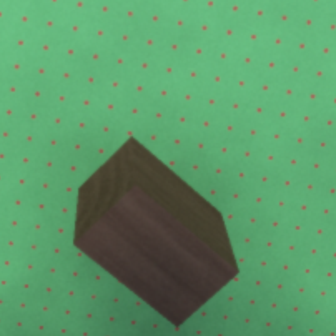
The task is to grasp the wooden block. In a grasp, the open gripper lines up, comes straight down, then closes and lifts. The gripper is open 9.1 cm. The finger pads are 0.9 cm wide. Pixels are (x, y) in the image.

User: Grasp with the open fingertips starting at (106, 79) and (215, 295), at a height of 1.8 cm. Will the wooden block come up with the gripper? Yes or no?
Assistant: No
